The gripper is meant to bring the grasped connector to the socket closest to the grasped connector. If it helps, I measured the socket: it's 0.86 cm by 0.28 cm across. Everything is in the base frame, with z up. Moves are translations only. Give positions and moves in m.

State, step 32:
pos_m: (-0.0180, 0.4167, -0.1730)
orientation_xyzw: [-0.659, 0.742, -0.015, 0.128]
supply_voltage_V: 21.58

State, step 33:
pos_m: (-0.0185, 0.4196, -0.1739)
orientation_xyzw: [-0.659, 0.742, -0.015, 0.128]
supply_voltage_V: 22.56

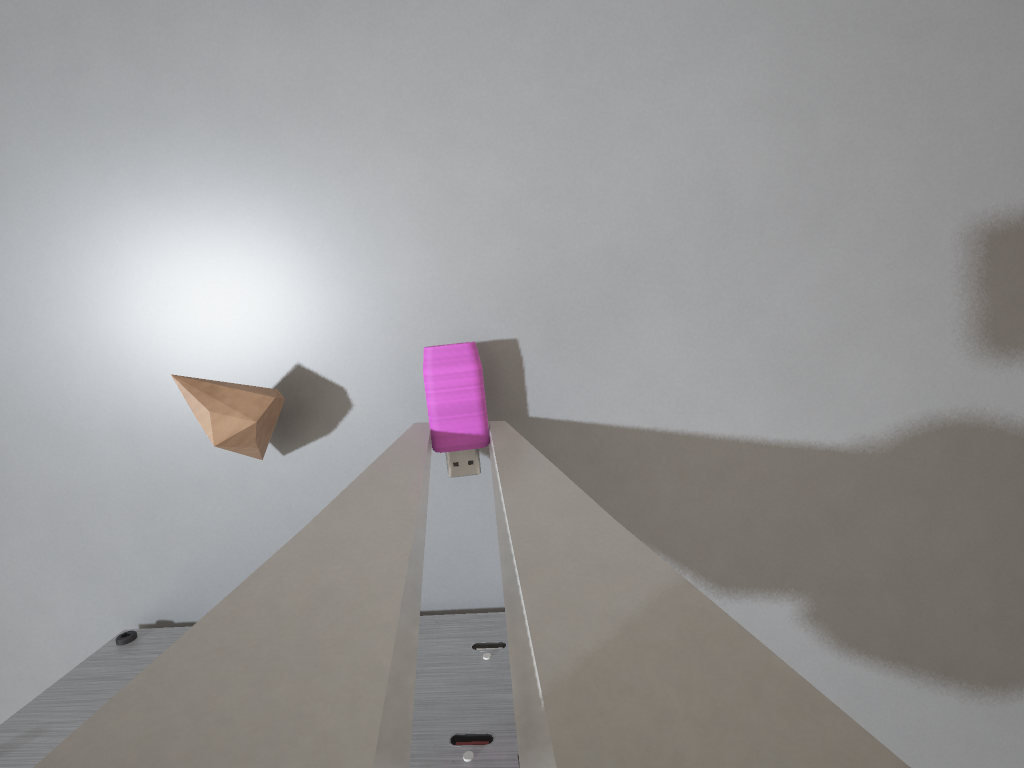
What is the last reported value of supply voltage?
22.56 V

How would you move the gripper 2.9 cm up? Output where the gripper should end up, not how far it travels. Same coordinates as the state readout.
(-0.0185, 0.4196, -0.1449)

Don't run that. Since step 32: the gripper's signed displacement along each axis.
(-0.0005, 0.0029, -0.0009)
